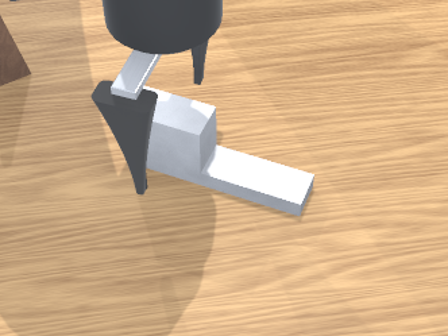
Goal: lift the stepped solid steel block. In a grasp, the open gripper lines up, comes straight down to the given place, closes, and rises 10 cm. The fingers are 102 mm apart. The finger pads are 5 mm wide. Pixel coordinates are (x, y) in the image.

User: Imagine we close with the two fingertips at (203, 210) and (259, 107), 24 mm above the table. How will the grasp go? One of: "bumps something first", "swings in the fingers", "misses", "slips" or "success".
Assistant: misses
